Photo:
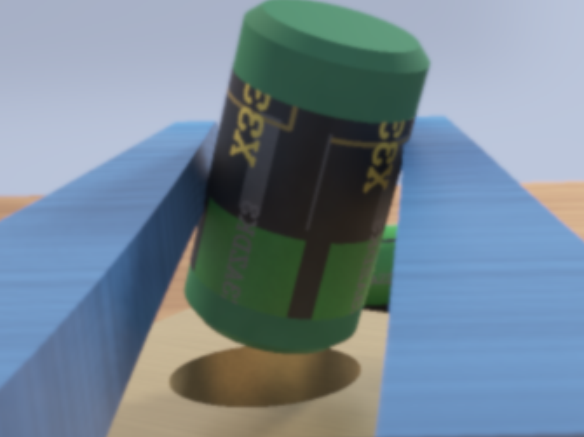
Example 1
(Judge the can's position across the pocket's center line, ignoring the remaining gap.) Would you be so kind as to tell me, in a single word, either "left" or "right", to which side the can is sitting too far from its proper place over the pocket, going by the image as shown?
right
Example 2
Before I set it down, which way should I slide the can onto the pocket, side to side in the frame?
Left
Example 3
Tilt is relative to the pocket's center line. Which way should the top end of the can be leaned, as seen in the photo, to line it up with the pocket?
Left
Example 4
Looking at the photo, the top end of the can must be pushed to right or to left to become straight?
left
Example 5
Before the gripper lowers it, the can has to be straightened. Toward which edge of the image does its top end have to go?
Left
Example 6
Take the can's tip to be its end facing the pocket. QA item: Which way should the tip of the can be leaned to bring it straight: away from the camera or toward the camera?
The tip should be leaned 11° toward the camera.
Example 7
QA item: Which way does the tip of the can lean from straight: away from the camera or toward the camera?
The tip leans 11° away from the camera.
